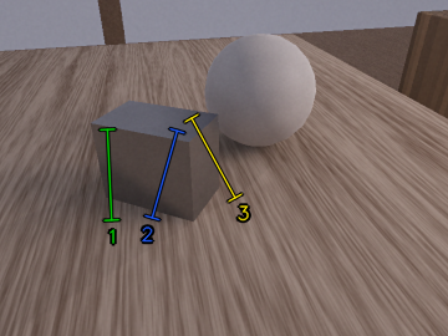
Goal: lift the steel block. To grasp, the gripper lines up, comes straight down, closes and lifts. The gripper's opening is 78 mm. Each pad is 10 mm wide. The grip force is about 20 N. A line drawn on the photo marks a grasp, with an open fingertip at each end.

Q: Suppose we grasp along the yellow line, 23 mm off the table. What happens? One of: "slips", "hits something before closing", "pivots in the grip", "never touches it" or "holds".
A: slips
